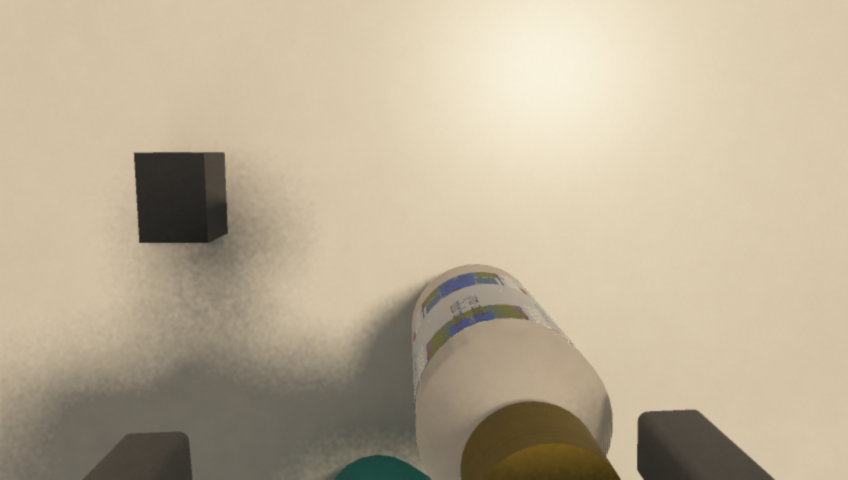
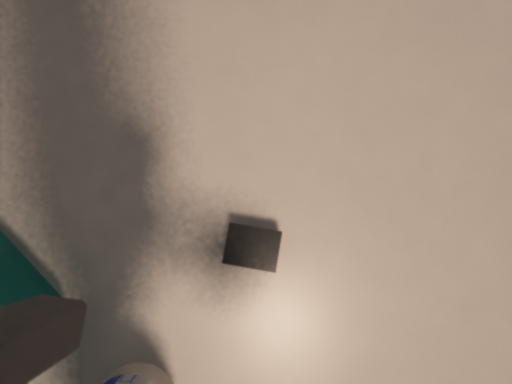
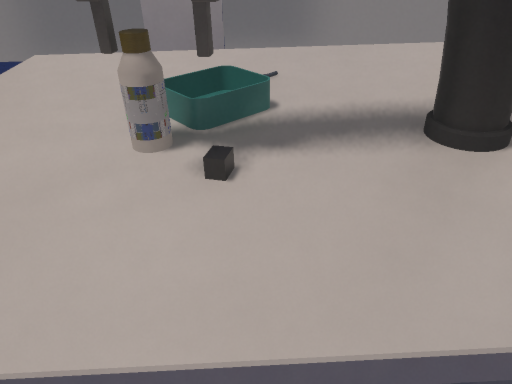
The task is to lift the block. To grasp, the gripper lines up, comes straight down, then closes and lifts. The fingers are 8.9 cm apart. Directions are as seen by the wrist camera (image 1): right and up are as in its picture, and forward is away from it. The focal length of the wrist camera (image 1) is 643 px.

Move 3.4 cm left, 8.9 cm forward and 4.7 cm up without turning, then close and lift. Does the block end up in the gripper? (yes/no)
no

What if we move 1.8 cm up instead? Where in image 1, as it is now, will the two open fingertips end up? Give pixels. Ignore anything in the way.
(193, 371) and (635, 353)

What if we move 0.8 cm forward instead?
(206, 448) and (623, 430)

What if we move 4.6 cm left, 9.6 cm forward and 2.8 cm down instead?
(158, 446) and (414, 435)

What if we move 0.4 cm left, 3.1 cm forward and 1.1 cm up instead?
(222, 371) and (579, 357)
